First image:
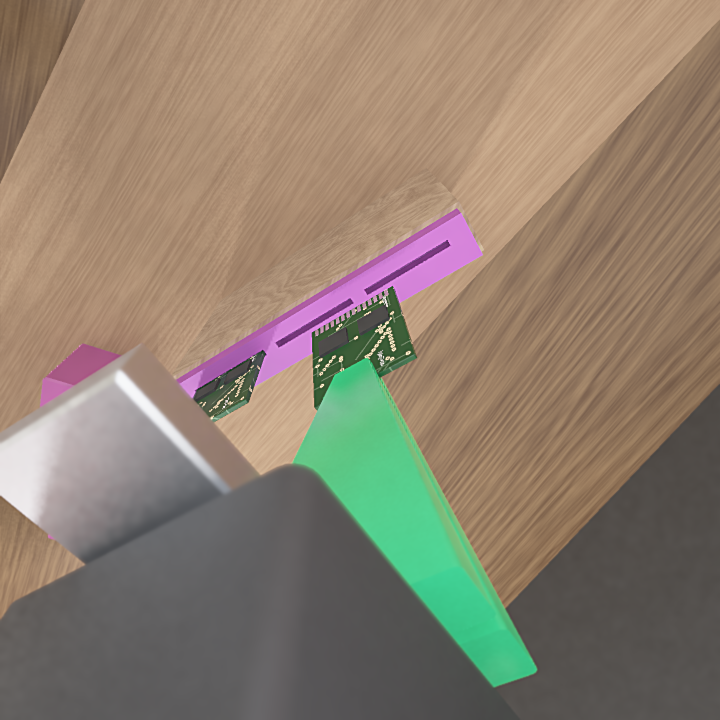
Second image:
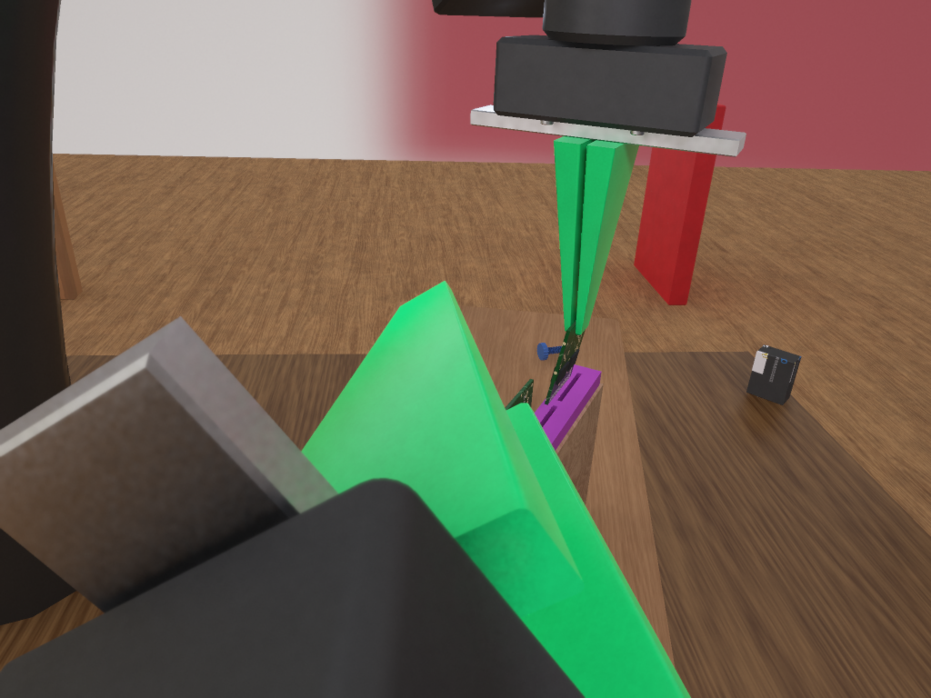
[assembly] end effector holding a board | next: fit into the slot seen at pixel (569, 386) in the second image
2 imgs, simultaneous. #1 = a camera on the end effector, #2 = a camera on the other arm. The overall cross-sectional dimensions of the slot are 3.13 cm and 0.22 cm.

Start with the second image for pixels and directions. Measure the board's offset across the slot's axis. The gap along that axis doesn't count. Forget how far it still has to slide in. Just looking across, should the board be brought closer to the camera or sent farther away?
farther away

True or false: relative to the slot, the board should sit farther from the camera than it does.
True

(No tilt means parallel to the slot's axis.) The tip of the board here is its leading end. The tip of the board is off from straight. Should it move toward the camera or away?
toward

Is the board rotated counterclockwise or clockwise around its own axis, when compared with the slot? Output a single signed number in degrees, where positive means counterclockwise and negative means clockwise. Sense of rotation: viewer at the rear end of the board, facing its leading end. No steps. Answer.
-0.6

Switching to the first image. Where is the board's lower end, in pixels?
(352, 311)

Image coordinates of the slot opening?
(406, 268)

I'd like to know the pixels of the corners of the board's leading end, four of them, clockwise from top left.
(311, 332), (392, 285), (395, 289), (314, 335)

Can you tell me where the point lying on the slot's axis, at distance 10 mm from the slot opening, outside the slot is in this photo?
(409, 277)

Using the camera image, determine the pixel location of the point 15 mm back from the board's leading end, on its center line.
(356, 335)

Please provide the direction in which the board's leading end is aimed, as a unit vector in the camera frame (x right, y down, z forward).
[-0.09, -0.58, 0.81]

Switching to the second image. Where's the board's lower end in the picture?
(557, 389)

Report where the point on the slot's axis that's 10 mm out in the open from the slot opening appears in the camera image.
(572, 368)

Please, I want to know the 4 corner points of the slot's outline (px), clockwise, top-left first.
(577, 372), (581, 373), (561, 401), (557, 400)

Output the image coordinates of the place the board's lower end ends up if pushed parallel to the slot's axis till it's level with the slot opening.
(556, 406)

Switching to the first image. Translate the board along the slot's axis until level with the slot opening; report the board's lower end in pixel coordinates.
(352, 301)

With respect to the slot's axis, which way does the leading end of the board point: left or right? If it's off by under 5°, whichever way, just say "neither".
neither

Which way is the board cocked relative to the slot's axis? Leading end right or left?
left
